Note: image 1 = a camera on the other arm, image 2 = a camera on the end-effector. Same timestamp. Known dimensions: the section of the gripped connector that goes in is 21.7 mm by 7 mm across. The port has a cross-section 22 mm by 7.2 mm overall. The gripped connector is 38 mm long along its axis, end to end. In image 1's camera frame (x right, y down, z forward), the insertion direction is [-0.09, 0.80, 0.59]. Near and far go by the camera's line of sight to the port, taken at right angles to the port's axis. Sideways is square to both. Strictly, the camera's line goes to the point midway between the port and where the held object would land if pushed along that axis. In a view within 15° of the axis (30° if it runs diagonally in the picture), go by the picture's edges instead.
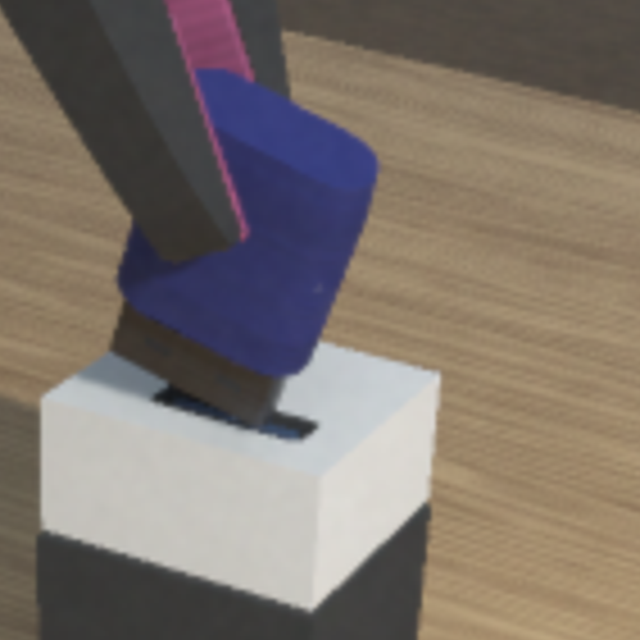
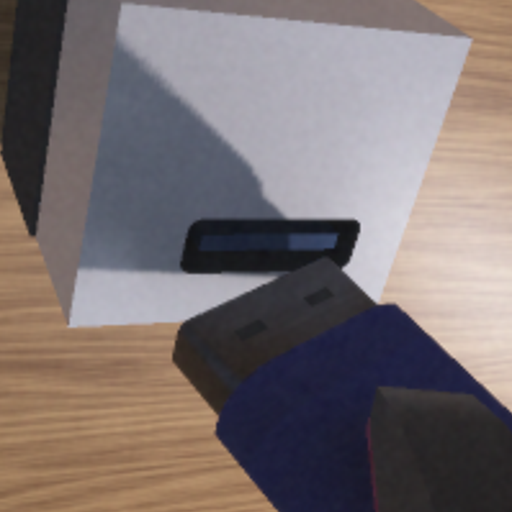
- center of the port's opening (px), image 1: (235,412)
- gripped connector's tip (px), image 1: (194,376)
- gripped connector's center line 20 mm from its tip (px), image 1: (237,252)
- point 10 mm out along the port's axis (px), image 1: (238,337)
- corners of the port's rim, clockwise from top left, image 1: (145,401), (173,381), (324,423), (299,444)
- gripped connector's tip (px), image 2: (252,306)
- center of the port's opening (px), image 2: (273,245)
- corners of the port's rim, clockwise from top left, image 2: (190,219), (364,219), (347,269), (177,274)
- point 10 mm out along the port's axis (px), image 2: (310,296)
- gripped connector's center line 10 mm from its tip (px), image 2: (311,369)
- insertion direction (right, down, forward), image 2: [-0.36, -0.52, 0.77]
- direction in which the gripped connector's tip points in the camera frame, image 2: [-0.61, -0.62, 0.50]
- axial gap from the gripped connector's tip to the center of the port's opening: 5.5 mm
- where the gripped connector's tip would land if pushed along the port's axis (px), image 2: (235,278)
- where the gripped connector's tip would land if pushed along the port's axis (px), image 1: (192,417)
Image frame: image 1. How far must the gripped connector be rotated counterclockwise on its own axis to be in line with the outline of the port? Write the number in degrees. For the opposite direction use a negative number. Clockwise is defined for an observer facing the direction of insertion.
-8.5
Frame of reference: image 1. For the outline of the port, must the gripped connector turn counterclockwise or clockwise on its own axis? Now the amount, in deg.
8.5 degrees clockwise
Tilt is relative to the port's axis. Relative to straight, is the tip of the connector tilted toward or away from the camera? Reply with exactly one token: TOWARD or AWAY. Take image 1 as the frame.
AWAY
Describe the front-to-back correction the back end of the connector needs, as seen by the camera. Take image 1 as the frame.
Leaning away from the camera
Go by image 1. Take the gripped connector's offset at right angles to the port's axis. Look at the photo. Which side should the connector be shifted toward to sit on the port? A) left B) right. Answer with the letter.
B
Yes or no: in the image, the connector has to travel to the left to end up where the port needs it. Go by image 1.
No
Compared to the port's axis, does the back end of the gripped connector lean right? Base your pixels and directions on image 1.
yes
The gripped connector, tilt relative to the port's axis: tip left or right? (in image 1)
left
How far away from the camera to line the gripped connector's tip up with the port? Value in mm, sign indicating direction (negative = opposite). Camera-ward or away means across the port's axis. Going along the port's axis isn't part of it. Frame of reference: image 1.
2.2
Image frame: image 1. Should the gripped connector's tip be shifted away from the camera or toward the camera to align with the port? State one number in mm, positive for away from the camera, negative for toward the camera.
2.2
